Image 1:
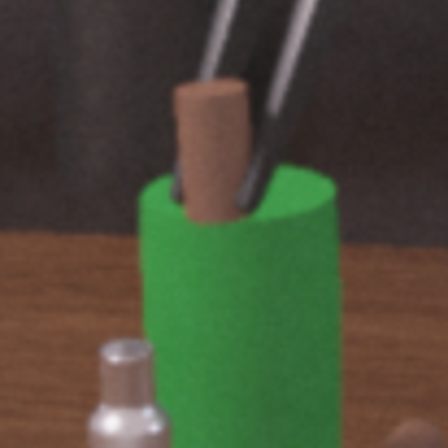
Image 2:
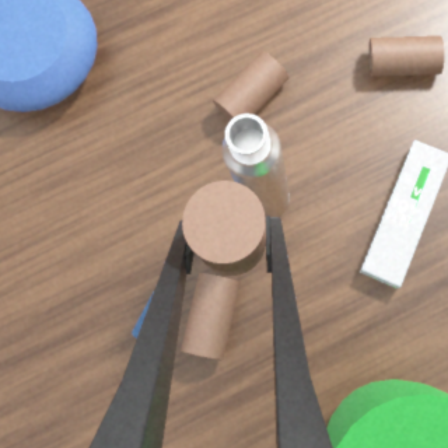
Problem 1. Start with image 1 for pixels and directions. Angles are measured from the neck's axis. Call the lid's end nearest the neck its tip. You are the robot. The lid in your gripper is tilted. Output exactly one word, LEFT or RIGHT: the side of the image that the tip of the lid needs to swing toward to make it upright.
LEFT

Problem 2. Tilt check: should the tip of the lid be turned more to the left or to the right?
left

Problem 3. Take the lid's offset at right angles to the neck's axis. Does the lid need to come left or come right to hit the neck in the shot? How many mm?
Left, 23.0 mm

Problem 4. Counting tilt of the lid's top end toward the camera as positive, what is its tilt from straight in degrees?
-2°

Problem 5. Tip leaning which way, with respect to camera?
Toward the camera.

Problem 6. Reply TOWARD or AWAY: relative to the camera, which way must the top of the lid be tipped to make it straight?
TOWARD

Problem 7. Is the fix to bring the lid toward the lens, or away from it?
Toward the lens, 24.6 mm.

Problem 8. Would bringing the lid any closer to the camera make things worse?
No

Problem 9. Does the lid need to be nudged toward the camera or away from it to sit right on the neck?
Toward it
